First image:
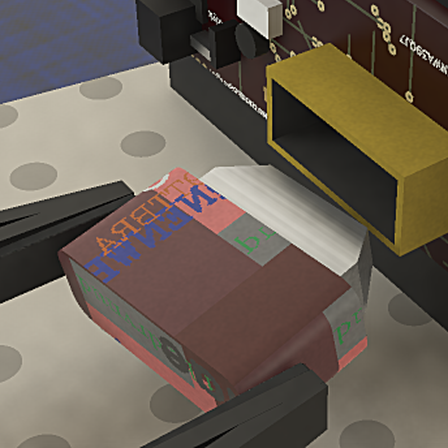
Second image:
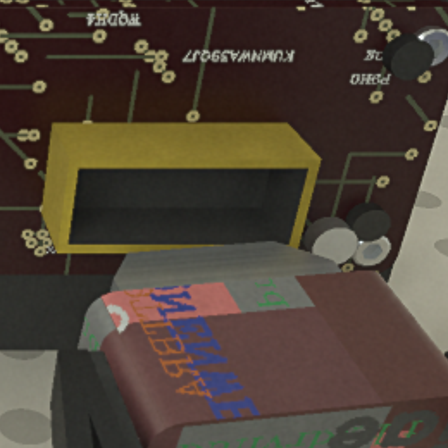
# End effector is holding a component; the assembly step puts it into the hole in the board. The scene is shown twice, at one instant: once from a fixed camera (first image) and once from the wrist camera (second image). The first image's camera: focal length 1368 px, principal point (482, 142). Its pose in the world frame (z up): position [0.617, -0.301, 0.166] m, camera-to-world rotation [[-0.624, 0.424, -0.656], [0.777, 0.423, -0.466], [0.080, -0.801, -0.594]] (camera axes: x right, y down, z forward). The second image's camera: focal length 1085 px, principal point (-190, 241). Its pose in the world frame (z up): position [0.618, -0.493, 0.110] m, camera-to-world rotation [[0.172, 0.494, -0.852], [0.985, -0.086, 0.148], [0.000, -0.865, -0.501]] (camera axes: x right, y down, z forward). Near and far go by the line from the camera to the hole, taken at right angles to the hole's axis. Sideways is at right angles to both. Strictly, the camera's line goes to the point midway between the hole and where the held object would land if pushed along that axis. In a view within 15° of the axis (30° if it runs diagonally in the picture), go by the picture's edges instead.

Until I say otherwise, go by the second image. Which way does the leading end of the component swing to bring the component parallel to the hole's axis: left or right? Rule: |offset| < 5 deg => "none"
none

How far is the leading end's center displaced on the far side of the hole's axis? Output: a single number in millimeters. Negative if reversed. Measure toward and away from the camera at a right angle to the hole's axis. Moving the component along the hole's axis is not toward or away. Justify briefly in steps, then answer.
The second image: leading end at (194, 268), hole at (185, 207)
The first image: leading end at (321, 213), hole at (331, 159)
Let g be the gap along the axis, d the offset away from the second image's camera, and s the offset to the right in the second image
s ≈ -3.3 mm
In the second image it looks 8.1 mm out along the axis: 0.55 g + 0.83 d + 0.02 s = 8.1
In the first image it looks 4.8 mm out along the axis: 0.88 g + 0.07 d - 0.47 s = 4.8
Solving: g = 3.1 mm, d = 7.8 mm
Answer: 7.8

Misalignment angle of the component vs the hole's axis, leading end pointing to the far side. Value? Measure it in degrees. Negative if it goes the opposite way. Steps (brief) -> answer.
If it were straight, the component would be seen about 37° from end-on
It's seen about 49° from end-on
Its rear end leans 49 - 37 = 12° to the far side, so its leading end points to the near side
Answer: -12

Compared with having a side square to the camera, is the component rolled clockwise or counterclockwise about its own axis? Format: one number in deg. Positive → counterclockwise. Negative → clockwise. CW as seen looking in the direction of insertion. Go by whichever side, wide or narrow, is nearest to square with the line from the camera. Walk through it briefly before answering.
Across its leading end, its midline runs from (122, 274) to (265, 262)
Square to the camera, that would run from (126, 304) to (264, 230)
So it's rolled about 35° clockwise
Answer: -35
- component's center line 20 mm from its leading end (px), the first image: (224, 289)
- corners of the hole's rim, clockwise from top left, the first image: (271, 77), (397, 180), (394, 244), (272, 140)
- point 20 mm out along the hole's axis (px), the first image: (220, 207)
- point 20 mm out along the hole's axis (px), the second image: (233, 282)
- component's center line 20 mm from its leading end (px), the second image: (255, 369)
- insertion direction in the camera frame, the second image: [0.00, -0.50, 0.87]
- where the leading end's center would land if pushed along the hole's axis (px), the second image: (187, 257)
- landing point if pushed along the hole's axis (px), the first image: (337, 206)
